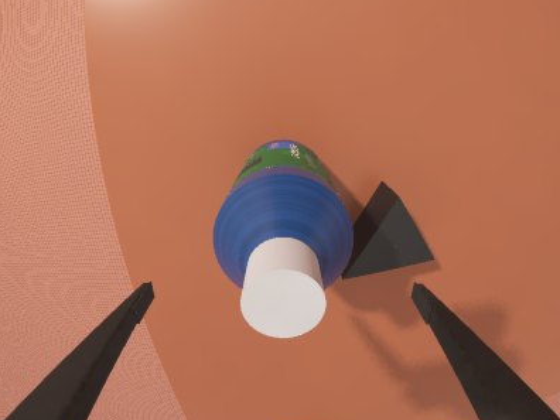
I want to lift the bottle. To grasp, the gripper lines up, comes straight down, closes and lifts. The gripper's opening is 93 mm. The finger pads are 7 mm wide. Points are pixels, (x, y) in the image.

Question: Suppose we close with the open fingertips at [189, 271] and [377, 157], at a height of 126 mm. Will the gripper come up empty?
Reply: Yes
